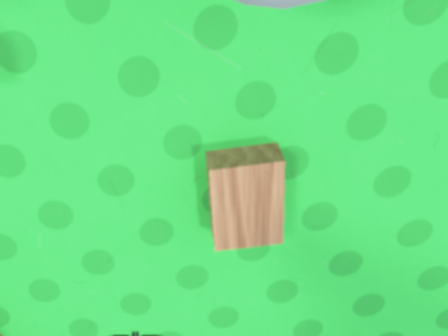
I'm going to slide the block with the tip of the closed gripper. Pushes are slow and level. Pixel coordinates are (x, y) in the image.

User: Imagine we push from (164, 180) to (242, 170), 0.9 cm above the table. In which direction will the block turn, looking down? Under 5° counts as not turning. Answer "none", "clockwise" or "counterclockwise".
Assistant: clockwise
